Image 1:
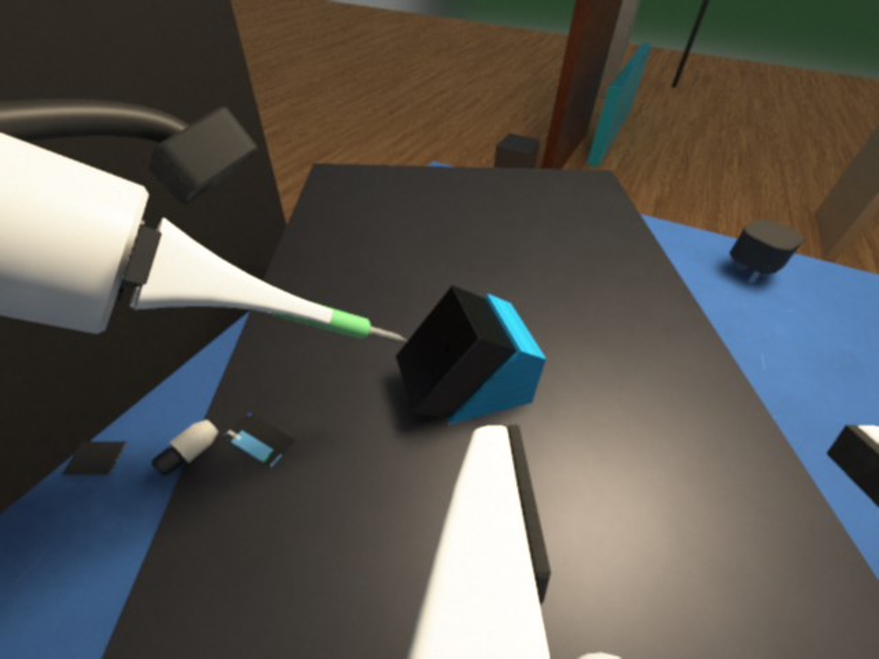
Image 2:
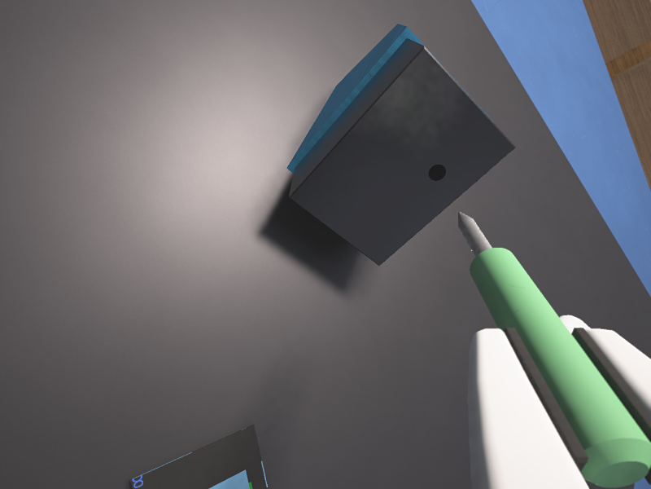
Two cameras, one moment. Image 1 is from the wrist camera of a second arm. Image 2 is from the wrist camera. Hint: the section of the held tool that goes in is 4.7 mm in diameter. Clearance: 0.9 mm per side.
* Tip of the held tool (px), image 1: (406, 341)
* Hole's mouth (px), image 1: (446, 350)
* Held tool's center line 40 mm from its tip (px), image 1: (344, 323)
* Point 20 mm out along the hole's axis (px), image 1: (420, 342)
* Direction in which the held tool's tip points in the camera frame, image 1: [0.76, 0.24, 0.60]
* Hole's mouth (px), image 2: (437, 172)
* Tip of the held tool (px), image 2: (459, 212)
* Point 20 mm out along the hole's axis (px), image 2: (451, 195)
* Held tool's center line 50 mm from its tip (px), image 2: (531, 329)
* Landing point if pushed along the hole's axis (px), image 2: (436, 176)
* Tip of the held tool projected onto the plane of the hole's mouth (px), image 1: (445, 352)
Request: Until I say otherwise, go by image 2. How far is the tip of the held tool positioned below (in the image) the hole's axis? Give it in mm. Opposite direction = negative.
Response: 1
